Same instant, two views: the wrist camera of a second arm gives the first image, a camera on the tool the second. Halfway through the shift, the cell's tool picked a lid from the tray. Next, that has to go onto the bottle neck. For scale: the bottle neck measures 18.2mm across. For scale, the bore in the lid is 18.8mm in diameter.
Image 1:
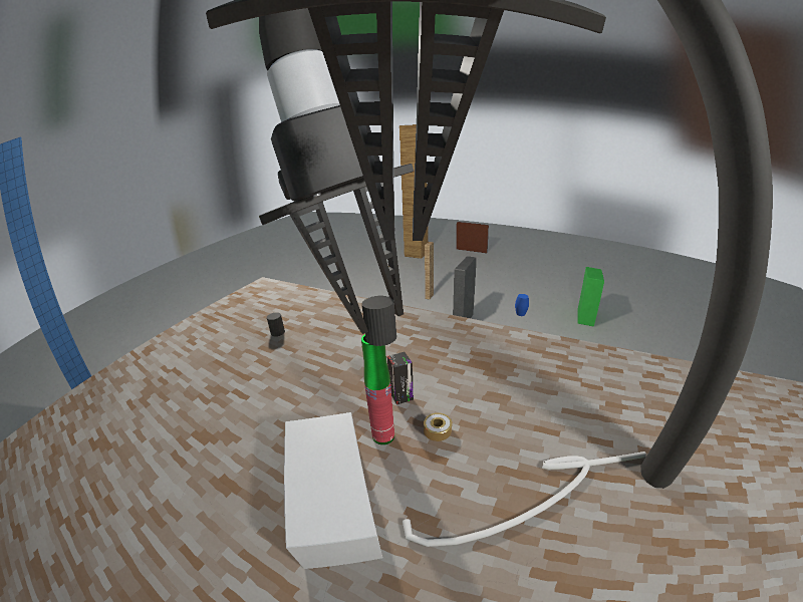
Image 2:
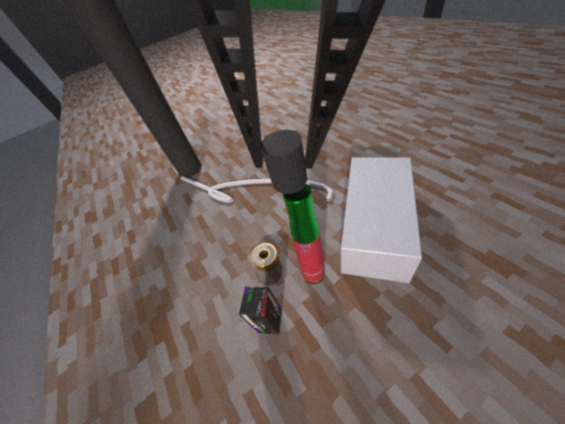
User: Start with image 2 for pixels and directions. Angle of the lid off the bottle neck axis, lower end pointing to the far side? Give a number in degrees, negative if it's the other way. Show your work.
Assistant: Lower end at [289, 180]
20 mm back along its center line: [283, 155]
If it were straight, that would be at [283, 154]
The difference has a component of 0.9 px to the near side
At about 1.03 px/mm, that's 0.9 / 1.03 = 0.9 mm
Its top leans asin(0.9 / 20) = 3° that way, so its lower end points to the far side
Answer: 3
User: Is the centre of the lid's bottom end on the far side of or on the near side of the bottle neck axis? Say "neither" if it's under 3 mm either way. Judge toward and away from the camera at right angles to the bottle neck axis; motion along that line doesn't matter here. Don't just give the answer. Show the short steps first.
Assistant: Image 2: lower end at [289, 180], bottle neck at [296, 191]
Image 1: lower end at [381, 337], bottle neck at [372, 338]
Let g be the gap along the axis, d the offset away from image 2's camera, and s the offset to the right in image 2
s ≈ -2.9 mm
In image 2 it looks 8.0 mm out along the axis: 0.71 g + 0.7 d + 0.01 s = 8.0
In image 1 it looks -0.5 mm out along the axis: 0.84 g - 0.48 d - 0.25 s = -0.5
Solving: g = 3.2 mm, d = 8.2 mm
Answer: far side
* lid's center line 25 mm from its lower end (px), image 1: [378, 307]
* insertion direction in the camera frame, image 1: [0.04, 0.89, 0.45]
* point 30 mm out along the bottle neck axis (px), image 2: [288, 152]
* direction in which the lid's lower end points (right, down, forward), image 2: [0.19, 0.60, 0.77]
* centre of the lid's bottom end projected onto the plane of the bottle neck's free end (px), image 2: [290, 184]
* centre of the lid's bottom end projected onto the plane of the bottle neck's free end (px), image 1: [381, 341]
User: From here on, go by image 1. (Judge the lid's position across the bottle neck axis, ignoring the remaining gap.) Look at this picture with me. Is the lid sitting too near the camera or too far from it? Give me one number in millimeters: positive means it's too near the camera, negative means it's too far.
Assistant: +5.9 mm
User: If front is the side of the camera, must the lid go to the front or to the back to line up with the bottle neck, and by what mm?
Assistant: To the back, 5.9 mm.
